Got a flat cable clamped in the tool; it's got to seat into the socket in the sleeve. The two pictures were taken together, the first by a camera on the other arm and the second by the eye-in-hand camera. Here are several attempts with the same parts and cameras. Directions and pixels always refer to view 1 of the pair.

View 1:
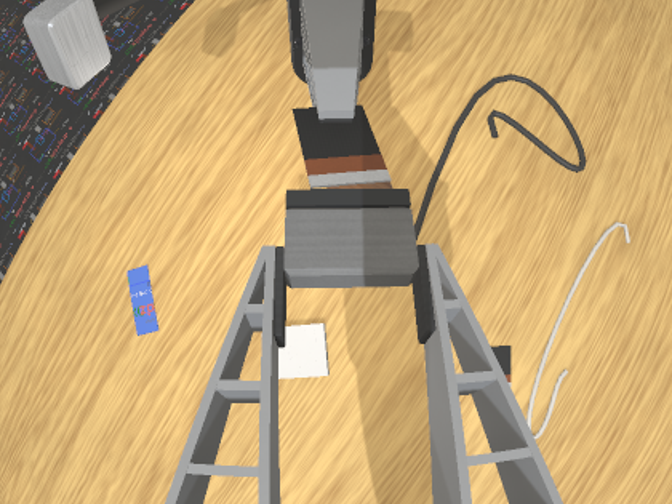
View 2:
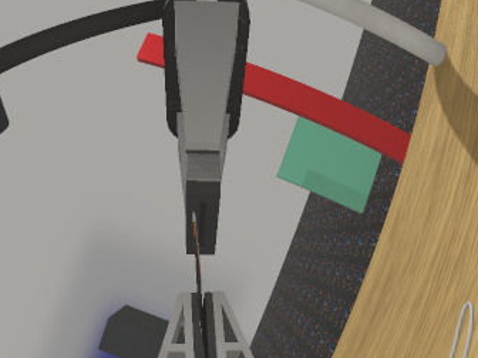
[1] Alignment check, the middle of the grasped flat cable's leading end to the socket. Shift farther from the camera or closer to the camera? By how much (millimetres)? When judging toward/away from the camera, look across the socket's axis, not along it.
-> 1 mm farther
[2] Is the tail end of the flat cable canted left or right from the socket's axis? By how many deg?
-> 11° left
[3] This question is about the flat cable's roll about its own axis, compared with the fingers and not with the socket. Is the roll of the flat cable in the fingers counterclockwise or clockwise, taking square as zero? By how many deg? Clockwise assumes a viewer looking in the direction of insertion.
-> 7° counterclockwise
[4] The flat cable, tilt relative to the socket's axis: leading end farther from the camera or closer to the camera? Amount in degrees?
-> 3° closer
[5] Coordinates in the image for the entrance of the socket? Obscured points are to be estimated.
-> (347, 199)
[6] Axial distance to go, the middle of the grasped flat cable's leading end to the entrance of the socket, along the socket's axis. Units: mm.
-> 4 mm

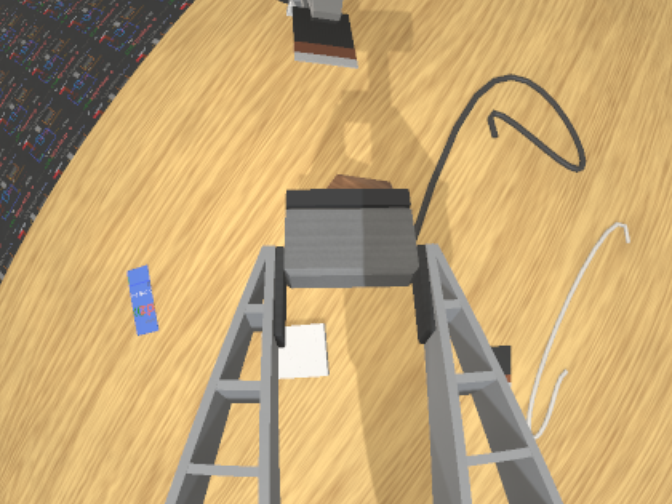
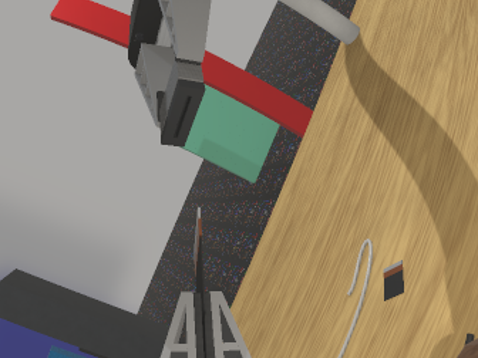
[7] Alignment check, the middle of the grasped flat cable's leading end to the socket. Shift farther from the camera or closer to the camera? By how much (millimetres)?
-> 0 mm
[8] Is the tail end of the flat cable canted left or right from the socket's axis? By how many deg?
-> 3° left
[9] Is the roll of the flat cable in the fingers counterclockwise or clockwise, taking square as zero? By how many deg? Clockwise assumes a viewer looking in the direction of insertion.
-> 0°
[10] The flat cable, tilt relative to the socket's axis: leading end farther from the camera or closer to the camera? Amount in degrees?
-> 4° farther
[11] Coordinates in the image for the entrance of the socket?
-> (347, 199)
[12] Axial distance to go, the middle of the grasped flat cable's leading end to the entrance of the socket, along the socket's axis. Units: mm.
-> 58 mm

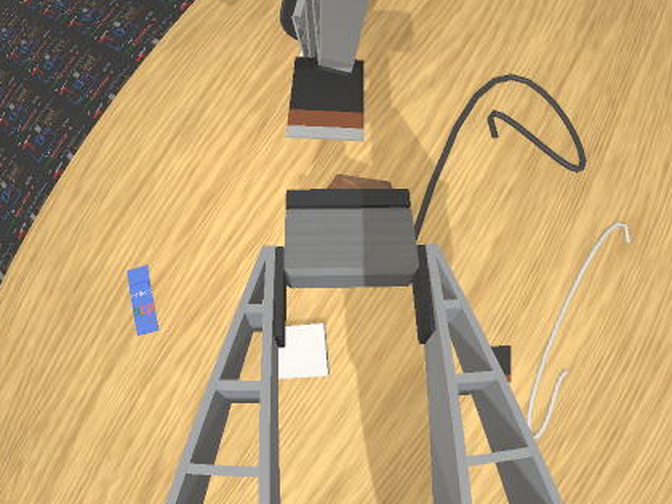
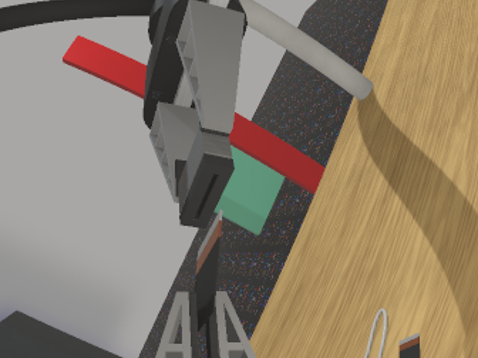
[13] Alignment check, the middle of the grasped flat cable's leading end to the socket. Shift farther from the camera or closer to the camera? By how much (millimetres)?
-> 2 mm farther
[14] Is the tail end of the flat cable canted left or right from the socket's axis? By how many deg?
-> 4° right
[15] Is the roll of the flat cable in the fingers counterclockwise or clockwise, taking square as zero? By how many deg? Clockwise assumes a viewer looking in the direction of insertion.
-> 13° clockwise
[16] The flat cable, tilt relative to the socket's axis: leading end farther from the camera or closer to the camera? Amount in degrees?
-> 8° farther
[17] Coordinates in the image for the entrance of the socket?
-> (347, 199)
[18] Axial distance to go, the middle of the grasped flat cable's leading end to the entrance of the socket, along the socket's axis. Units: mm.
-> 20 mm

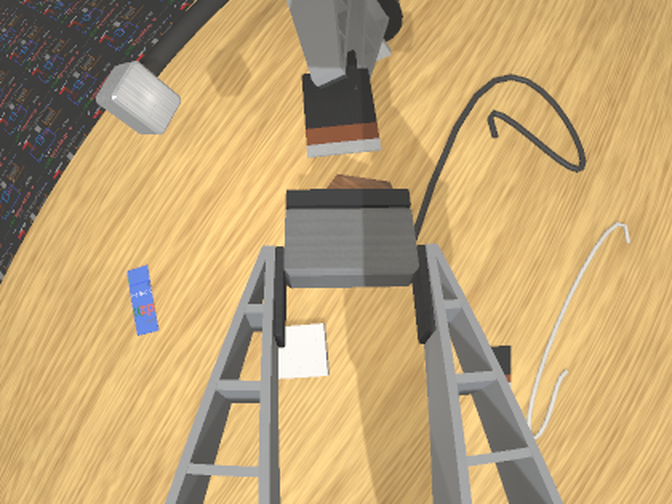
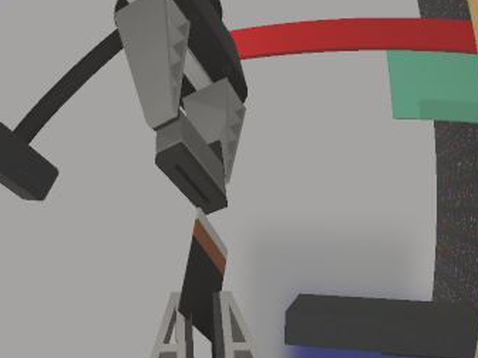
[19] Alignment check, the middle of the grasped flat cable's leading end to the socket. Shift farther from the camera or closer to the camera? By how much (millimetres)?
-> 6 mm closer
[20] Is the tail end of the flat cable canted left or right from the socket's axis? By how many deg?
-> 3° left
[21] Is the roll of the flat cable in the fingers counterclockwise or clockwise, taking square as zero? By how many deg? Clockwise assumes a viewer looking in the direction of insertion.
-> 28° counterclockwise
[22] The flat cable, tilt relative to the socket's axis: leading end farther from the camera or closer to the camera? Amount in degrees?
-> 11° farther
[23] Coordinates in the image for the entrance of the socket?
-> (347, 199)
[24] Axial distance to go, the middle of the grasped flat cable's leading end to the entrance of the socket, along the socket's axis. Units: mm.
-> 21 mm

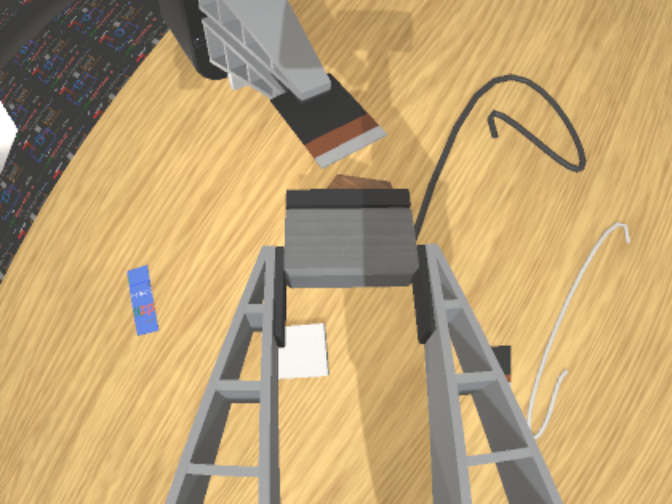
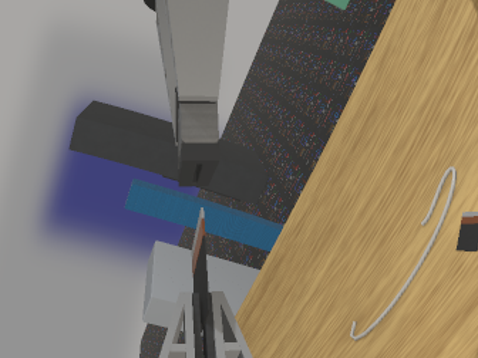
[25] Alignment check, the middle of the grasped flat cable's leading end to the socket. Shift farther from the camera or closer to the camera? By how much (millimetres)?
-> 0 mm
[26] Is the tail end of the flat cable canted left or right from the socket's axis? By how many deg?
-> 30° left
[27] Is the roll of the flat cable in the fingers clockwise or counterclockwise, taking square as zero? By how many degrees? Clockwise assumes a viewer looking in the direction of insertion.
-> 4° clockwise
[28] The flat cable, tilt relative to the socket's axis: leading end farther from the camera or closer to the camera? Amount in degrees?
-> 4° farther
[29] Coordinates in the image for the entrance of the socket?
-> (347, 199)
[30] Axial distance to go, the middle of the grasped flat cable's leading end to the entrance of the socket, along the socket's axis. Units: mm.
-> 17 mm
